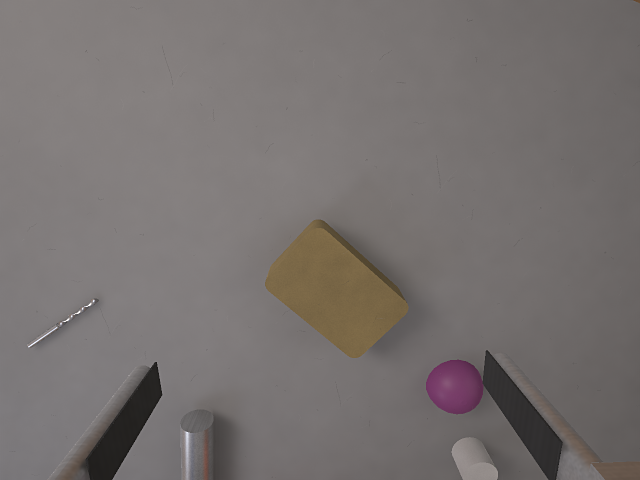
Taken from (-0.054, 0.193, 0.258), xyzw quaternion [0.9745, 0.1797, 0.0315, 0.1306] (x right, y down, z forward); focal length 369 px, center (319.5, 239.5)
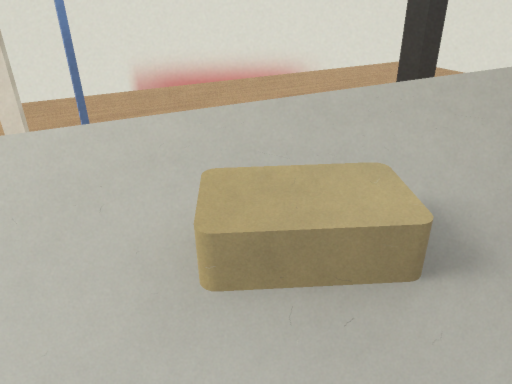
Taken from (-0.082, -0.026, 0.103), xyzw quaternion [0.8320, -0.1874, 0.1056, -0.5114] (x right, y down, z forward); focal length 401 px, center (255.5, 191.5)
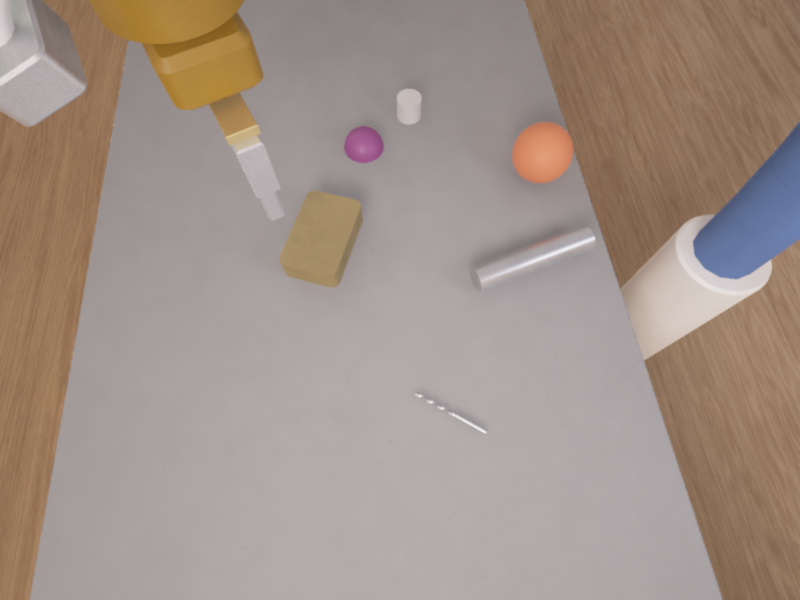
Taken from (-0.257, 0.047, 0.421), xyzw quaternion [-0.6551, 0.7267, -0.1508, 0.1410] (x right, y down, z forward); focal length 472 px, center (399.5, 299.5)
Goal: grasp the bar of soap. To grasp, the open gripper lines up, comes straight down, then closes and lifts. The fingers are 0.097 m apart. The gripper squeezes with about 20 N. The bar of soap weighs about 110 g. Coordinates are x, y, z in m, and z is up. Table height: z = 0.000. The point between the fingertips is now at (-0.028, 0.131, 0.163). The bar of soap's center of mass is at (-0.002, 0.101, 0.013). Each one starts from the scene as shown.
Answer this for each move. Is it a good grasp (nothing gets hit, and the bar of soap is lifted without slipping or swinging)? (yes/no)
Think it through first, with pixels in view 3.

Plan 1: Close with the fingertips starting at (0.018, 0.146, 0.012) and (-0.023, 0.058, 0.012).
Open fingertips: (278, 225) and (367, 252)
Their height above the table: 0.012 m
Way in: clear.
The fingers overlap it by 0.014 m from their tips.
Width at the pads: 0.057 m
Once gripped, the pads press on it head-on.
Weight: about 110 g
Center of mass: (323, 238), 0.001 m horizontally from the middle of where it's gripped
The pads can hold that.
Answer: yes

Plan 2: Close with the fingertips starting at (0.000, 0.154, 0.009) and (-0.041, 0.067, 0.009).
Open fingertips: (271, 242) and (360, 270)
Their height above the table: 0.009 m
Way in: clear.
The fingers overlap it by 0.017 m from their tips.
Width at the pads: 0.057 m
Once gripped, the pads press on it head-on.
Weight: about 110 g
Center of mass: (323, 238), 0.020 m horizontally from the middle of where it's gripped
The pads can hold that.
Answer: yes

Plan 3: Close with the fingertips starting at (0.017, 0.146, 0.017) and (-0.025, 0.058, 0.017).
Open fingertips: (277, 224) and (367, 251)
Their height above the table: 0.017 m
Way in: clear.
The fingers overlap it by 0.009 m from their tips.
Width at the pads: 0.057 m
Once gripped, the pads press on it head-on.
Weight: about 110 g
Center of mass: (323, 238), 0.002 m horizontally from the middle of where it's gripped
The pads can hold that.
Answer: yes
